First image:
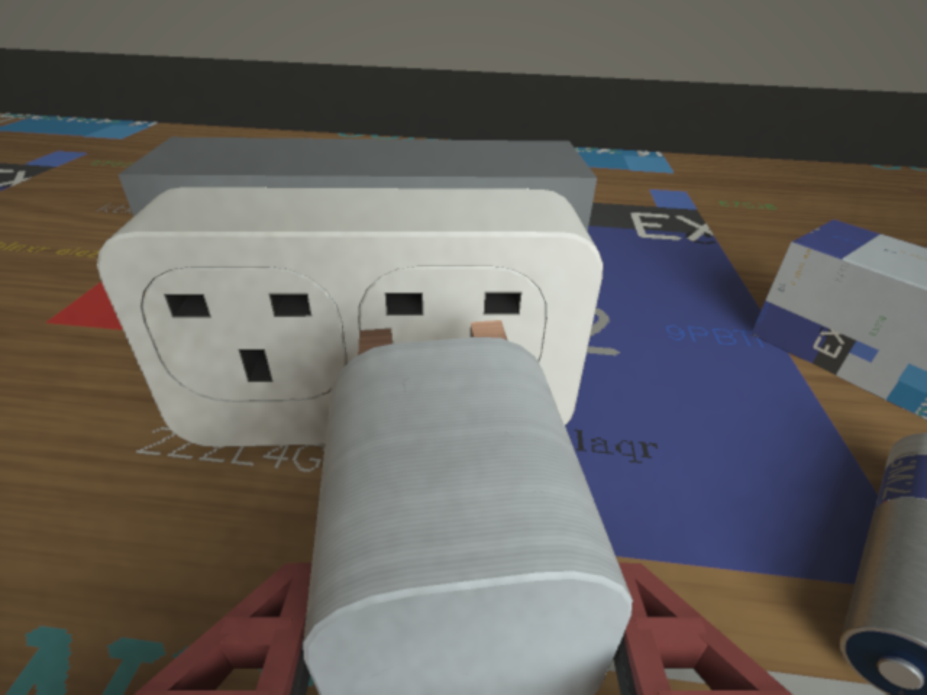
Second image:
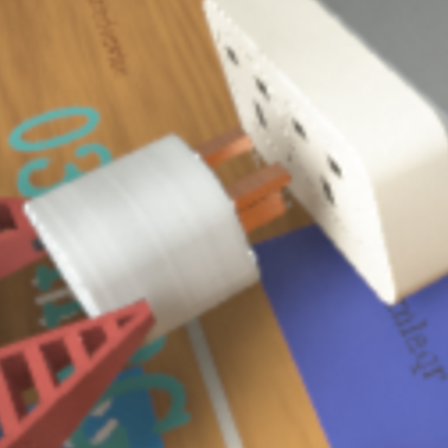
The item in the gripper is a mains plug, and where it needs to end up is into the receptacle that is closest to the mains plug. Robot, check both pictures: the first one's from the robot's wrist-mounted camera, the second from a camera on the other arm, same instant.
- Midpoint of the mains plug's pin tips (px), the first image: (433, 367)
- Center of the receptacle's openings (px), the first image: (453, 338)
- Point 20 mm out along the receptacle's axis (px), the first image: (456, 395)
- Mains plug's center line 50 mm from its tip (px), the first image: (462, 598)
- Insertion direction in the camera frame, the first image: [-0.05, -0.60, 0.80]
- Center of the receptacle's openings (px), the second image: (323, 172)
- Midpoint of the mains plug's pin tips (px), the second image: (274, 178)
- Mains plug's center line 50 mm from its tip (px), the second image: (109, 264)
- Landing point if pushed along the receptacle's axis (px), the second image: (314, 159)
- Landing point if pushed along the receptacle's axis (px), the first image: (432, 332)
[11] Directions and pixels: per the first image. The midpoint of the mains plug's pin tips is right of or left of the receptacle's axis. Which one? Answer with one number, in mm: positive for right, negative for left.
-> -4.7
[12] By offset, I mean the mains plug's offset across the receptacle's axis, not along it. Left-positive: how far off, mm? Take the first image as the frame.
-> 4.7 mm
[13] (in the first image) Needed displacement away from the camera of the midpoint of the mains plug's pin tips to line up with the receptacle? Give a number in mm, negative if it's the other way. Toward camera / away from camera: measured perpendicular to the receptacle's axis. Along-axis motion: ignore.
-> 1.9
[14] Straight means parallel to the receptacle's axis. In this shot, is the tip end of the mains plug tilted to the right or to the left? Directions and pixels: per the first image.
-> It's tilted to the left.
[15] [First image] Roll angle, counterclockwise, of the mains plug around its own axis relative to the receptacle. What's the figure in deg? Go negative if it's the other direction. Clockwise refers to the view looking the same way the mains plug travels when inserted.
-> 1
